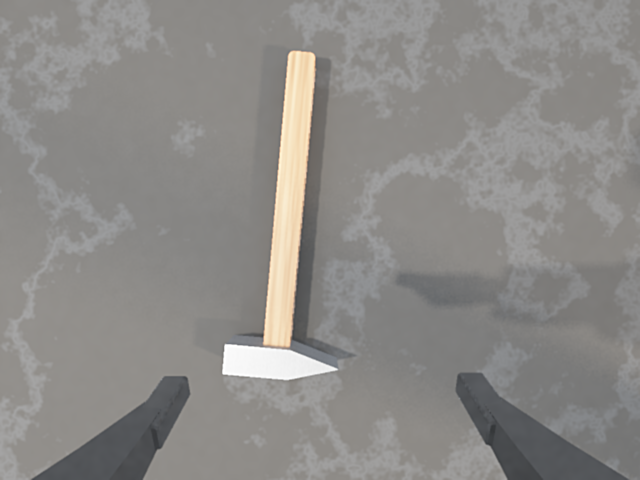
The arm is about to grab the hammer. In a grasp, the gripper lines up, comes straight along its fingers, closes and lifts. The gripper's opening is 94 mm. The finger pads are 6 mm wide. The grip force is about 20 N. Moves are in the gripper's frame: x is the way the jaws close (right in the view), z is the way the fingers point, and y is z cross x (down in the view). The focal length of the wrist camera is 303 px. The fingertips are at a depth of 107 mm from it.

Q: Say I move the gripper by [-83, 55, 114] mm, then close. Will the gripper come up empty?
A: Yes

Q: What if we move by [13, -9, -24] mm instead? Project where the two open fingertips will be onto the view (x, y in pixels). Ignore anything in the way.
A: [196, 421] and [544, 417]

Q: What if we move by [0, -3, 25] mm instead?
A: [213, 336] and [431, 333]

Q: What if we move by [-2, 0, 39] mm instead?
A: [219, 325] and [417, 323]

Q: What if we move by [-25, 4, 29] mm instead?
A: [161, 347] and [371, 344]
